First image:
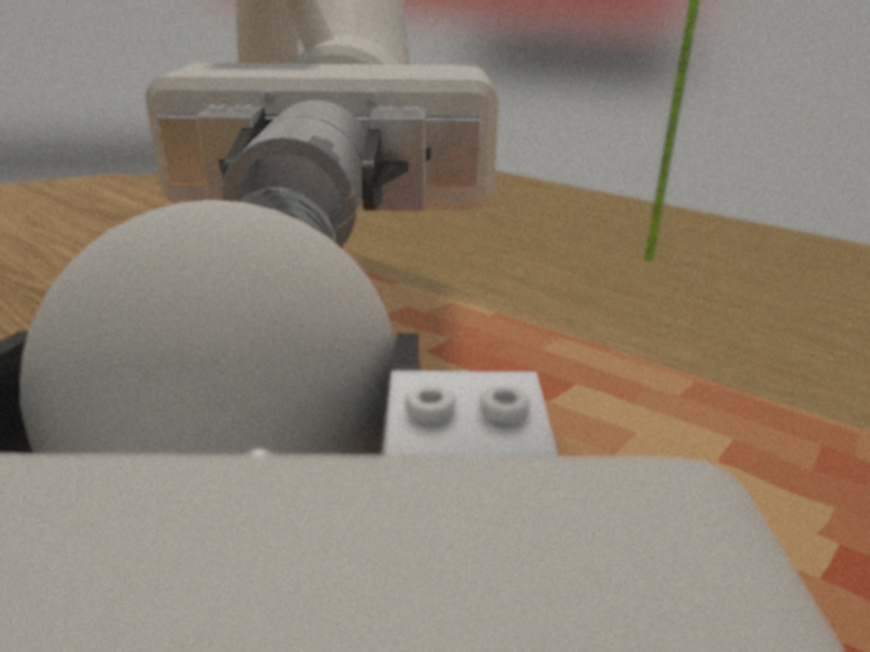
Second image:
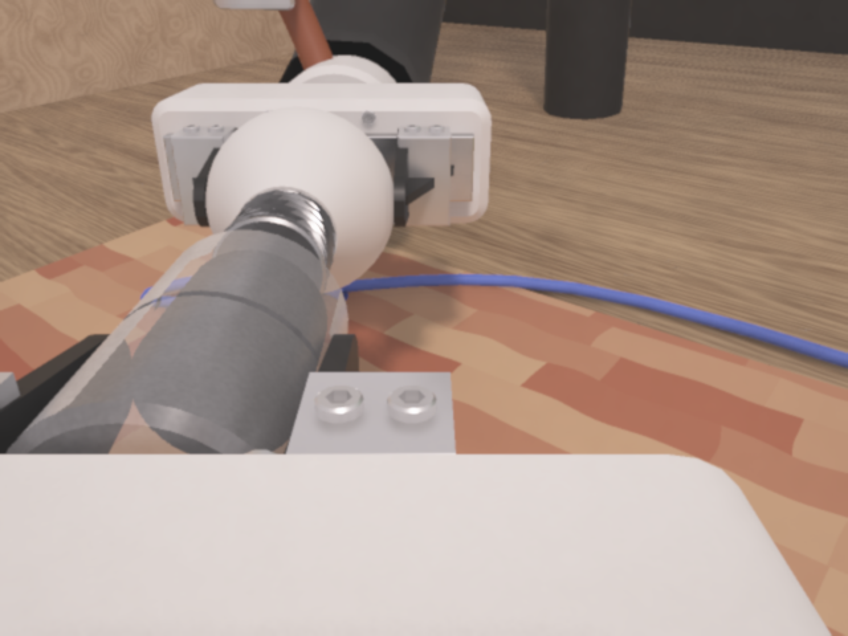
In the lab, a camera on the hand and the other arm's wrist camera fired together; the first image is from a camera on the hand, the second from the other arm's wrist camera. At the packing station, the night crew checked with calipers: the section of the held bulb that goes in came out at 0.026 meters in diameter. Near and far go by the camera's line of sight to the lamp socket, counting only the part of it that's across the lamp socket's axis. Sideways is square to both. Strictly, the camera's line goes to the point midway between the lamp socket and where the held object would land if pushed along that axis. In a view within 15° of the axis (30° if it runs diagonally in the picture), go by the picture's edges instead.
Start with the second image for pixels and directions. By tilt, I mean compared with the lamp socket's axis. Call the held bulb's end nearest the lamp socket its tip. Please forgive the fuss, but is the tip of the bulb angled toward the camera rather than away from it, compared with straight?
Yes

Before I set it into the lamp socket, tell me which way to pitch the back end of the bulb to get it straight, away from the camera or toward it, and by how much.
Toward the camera by 2°

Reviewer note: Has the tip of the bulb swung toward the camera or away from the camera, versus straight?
The tip has swung 2° toward the camera.

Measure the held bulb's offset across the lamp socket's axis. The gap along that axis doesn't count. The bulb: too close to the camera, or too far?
Too far

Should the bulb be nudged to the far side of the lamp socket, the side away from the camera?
No

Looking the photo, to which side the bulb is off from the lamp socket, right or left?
Left

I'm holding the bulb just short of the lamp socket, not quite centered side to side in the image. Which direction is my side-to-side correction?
Rightward.

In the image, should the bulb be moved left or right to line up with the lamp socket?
Right
